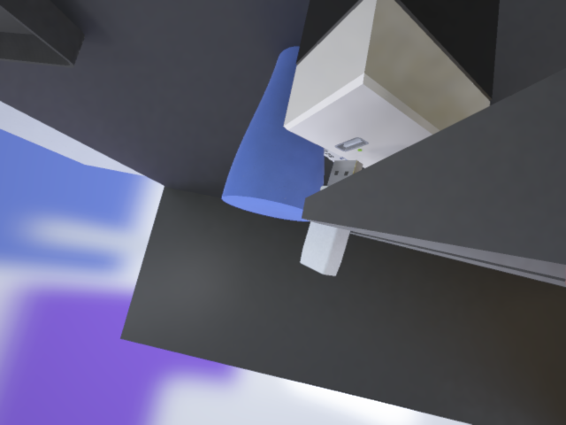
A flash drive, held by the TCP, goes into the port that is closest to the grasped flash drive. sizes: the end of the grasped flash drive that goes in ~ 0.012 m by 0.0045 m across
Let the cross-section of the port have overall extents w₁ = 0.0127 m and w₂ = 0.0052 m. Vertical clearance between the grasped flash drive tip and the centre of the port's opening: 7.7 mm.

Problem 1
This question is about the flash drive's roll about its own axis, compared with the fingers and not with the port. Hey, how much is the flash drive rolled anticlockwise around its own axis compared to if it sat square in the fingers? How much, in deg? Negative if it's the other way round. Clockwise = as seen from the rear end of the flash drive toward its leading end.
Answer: -4
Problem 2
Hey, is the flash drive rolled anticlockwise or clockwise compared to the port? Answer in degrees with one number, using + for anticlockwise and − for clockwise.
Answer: -8
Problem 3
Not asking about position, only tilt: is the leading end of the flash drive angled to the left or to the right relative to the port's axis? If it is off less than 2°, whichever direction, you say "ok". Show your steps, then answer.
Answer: Leading end at [348, 161]
30 mm back along its center line: [328, 231]
If it were straight, that would be at [336, 233]
The difference has a component of 8.4 px to the left
At about 2.53 px/mm, that's 8.4 / 2.53 = 3.3 mm
Its rear end leans asin(3.3 / 30) = 6° that way, so its leading end points to the right
=> Right
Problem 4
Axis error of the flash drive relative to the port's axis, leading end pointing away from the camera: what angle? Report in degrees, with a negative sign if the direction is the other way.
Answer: -7
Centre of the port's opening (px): [351, 144]
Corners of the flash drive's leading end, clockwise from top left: [334, 160], [357, 159], [363, 163], [340, 163]
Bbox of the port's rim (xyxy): [336, 138, 367, 150]
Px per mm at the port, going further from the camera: 1.1
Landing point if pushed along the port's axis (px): [351, 144]
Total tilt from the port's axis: 9°
